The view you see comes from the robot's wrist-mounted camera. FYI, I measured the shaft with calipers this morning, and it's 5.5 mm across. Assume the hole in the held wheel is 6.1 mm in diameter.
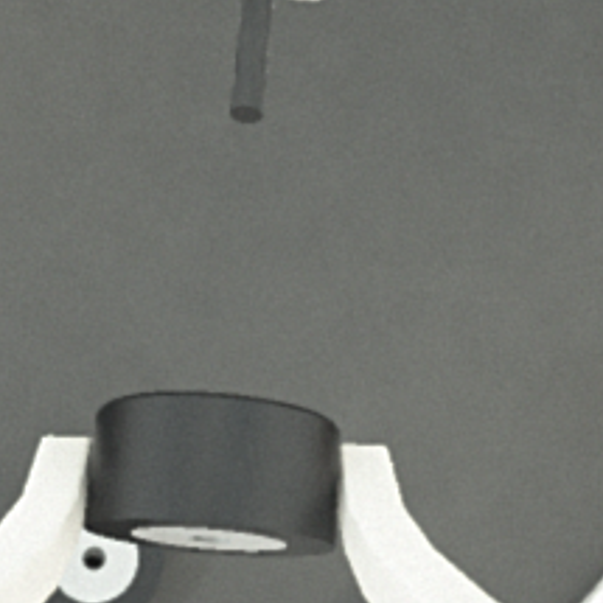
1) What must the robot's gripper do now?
Tilt the held wheel's rear end 3° closer to the camera, pivoting on its leading end. Shift the held wheel 2.9 mm farther from the camera. Then guide it straight on.
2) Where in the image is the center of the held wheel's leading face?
[218, 421]
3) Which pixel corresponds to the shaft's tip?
[246, 114]
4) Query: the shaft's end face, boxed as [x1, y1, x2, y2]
[229, 105, 263, 123]
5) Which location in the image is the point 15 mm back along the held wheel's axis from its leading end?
[209, 528]
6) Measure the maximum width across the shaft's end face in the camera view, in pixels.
34 px
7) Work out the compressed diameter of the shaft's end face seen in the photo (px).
18 px
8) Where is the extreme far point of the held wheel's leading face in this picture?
[216, 445]
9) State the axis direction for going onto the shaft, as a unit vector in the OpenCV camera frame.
[0.09, -0.93, 0.37]
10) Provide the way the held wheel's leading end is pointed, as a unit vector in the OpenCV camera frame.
[0.08, -0.94, 0.32]
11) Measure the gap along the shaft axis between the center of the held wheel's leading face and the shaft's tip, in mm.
51.9 mm
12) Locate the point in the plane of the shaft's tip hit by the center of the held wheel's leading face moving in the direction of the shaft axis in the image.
[248, 105]
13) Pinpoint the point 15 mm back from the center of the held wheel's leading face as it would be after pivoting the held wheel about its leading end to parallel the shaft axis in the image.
[209, 527]
